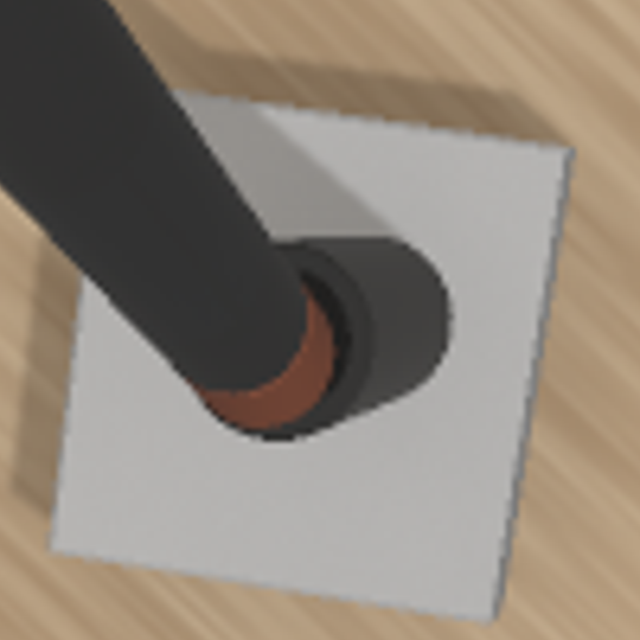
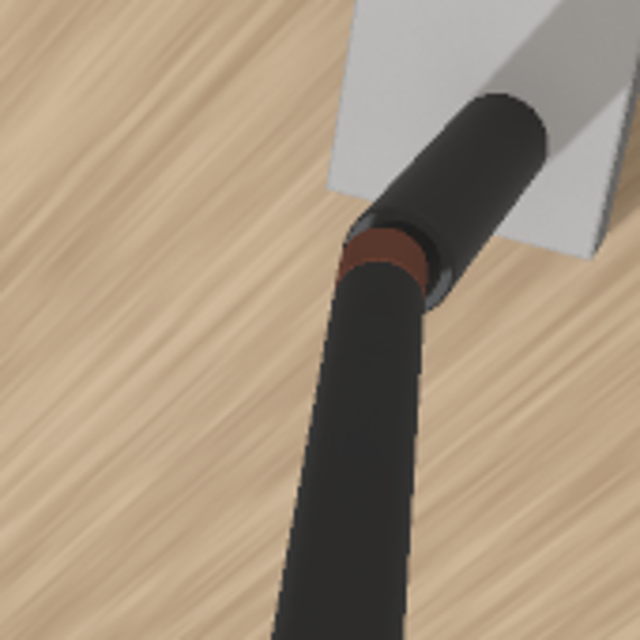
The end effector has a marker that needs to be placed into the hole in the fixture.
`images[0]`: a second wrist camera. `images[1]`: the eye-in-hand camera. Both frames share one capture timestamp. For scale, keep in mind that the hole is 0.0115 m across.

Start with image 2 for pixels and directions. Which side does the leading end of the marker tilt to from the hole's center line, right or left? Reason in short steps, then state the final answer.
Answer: Leading end at (383, 266)
50 mm back along its center line: (362, 439)
If it were straight, that would be at (239, 434)
The difference has a component of 118.3 px right
At about 9.37 px/mm, that's 118.3 / 9.37 = 12.6 mm
Its rear end leans asin(12.6 / 50) = 15° that way, so its leading end points left
Answer: left
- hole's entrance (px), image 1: (276, 341)
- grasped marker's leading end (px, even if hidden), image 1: (264, 357)
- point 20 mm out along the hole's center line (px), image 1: (229, 351)
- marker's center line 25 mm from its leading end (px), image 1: (198, 276)
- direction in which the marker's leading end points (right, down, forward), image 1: [0.18, 0.00, 0.98]
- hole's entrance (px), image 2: (397, 263)
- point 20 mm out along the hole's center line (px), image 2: (348, 321)
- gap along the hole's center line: 2.7 mm
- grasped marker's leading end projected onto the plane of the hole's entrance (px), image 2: (389, 258)
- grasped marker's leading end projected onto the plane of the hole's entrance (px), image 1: (270, 356)
